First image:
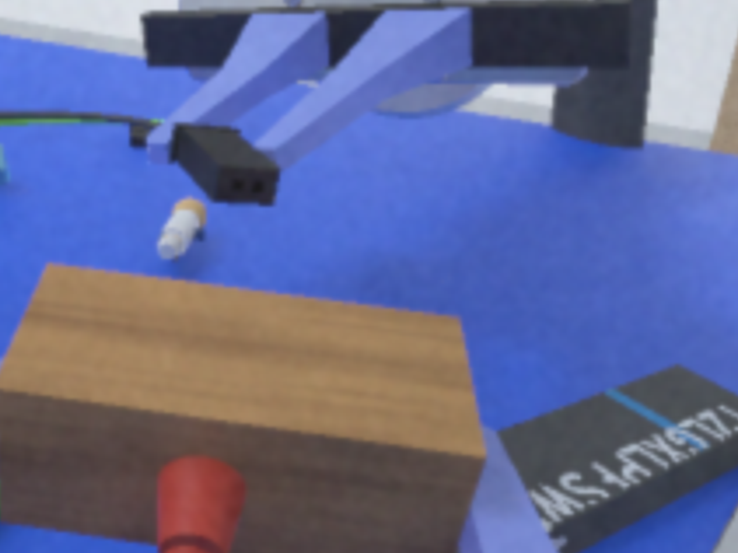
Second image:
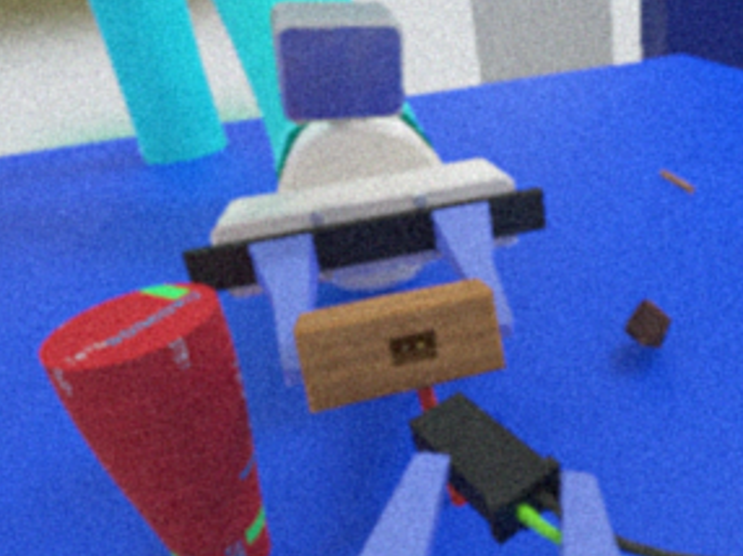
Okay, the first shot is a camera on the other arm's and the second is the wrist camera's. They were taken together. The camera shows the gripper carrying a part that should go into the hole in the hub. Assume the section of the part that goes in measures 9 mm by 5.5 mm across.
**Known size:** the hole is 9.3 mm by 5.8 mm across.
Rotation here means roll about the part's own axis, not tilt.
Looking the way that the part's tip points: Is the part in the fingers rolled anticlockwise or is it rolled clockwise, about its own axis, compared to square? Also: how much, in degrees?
Anticlockwise, 16.1°
